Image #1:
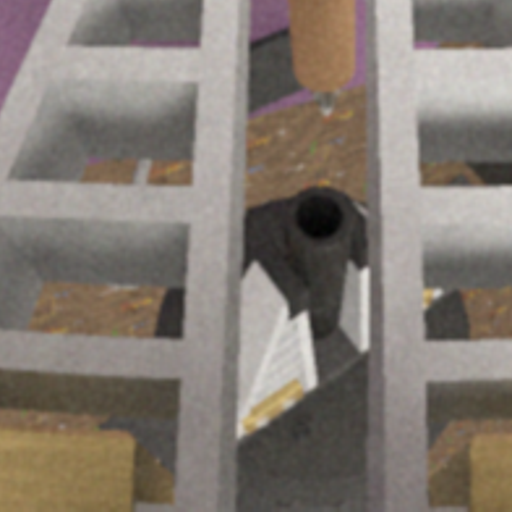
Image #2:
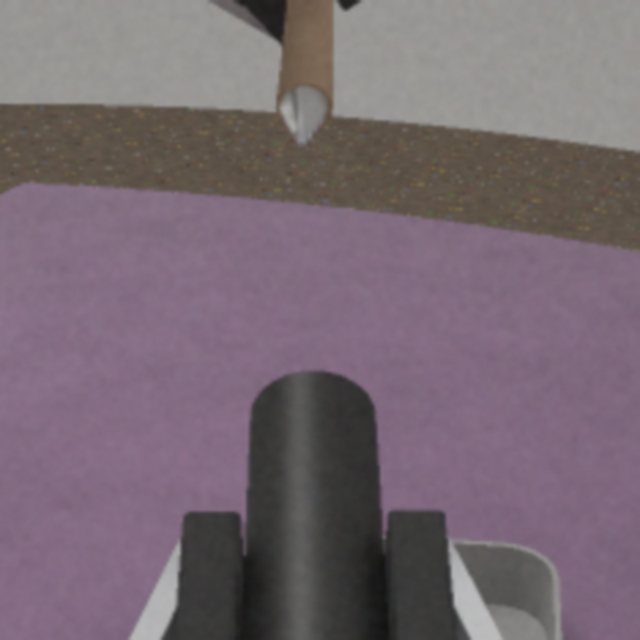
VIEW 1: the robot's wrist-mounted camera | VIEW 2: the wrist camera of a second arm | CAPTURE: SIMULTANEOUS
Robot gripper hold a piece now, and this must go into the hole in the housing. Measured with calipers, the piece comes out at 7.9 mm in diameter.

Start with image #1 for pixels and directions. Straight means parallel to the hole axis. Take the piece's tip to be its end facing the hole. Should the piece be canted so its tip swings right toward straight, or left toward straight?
Left

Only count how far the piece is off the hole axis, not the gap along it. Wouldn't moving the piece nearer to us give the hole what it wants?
No

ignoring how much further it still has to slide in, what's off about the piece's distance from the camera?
it's too close

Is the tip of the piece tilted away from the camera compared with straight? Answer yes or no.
no

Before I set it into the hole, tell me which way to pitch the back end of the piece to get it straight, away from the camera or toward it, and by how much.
Toward the camera by 5°

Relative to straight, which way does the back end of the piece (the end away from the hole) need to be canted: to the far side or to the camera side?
Camera side
